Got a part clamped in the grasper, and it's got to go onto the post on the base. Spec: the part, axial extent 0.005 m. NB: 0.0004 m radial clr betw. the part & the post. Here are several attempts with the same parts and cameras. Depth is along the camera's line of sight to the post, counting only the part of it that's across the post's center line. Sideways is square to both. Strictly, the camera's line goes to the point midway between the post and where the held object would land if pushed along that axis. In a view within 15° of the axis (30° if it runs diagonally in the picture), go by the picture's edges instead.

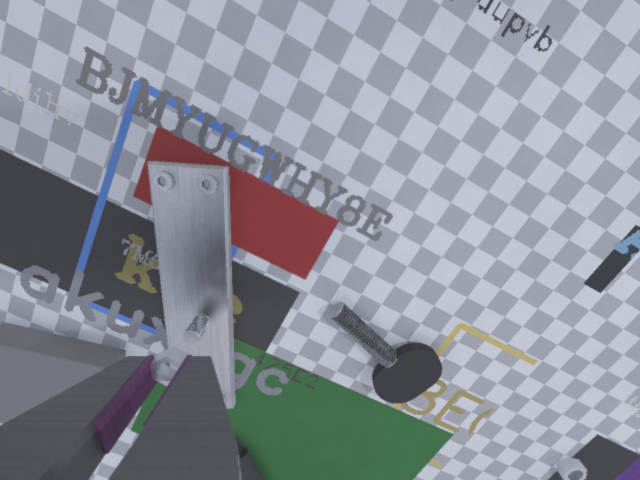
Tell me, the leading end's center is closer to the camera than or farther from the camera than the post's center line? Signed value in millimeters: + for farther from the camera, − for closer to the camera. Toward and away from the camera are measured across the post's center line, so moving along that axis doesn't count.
0.0
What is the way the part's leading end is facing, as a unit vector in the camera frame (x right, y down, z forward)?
[0.00, -0.32, 0.95]

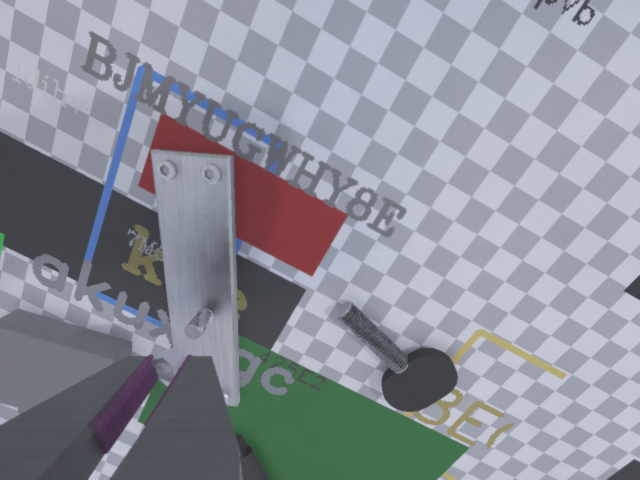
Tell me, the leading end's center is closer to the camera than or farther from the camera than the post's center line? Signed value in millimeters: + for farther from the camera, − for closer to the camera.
2.9
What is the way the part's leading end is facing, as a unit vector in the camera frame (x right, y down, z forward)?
[0.31, -0.34, 0.89]

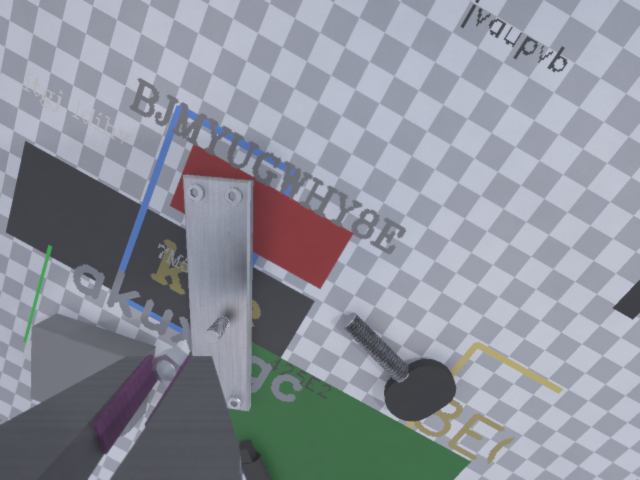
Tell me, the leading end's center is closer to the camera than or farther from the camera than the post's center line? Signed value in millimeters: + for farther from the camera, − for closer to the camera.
-2.0
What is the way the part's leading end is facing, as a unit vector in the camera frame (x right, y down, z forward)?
[0.25, -0.19, 0.95]

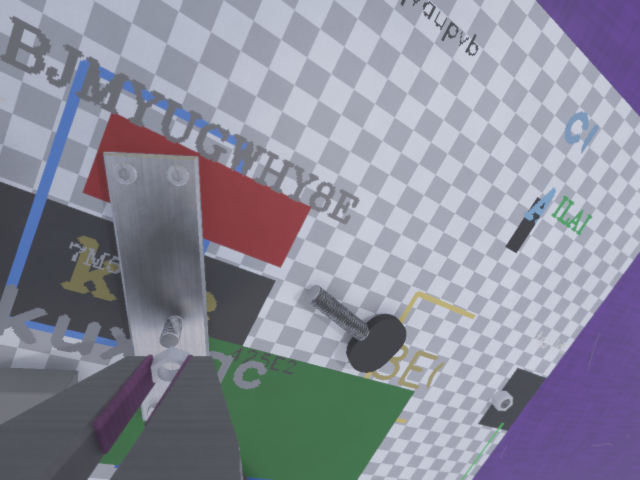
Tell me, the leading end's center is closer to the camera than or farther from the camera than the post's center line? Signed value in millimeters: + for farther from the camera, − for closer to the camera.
2.2
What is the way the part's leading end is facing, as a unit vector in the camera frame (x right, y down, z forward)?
[-0.26, -0.32, 0.91]

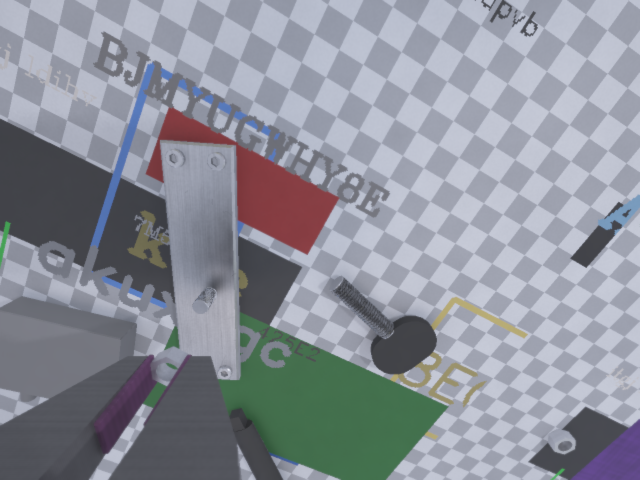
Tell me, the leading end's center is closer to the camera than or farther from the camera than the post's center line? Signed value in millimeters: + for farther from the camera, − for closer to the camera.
5.3
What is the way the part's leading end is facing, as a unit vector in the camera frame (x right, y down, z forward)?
[0.00, -0.32, 0.95]

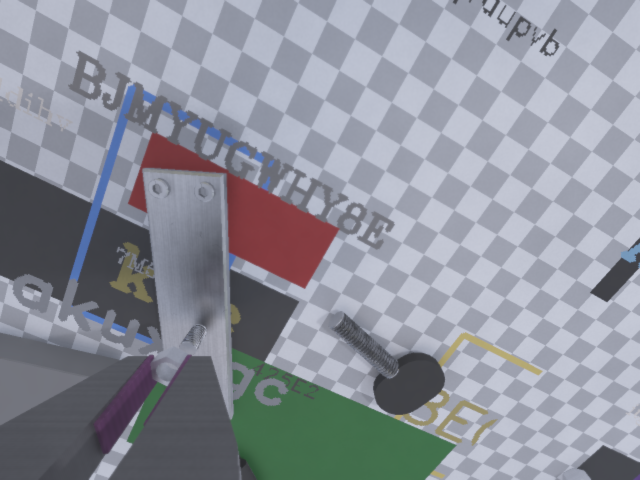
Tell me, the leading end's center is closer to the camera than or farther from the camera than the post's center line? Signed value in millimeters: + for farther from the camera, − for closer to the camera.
-1.5
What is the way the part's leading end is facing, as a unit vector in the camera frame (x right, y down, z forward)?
[0.02, -0.31, 0.95]

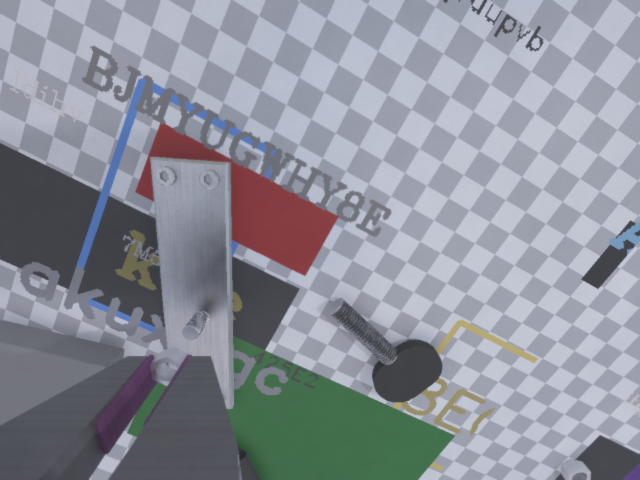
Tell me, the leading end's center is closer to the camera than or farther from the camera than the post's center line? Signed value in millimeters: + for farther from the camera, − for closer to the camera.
1.7
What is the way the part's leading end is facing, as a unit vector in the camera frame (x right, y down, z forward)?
[0.00, -0.32, 0.95]
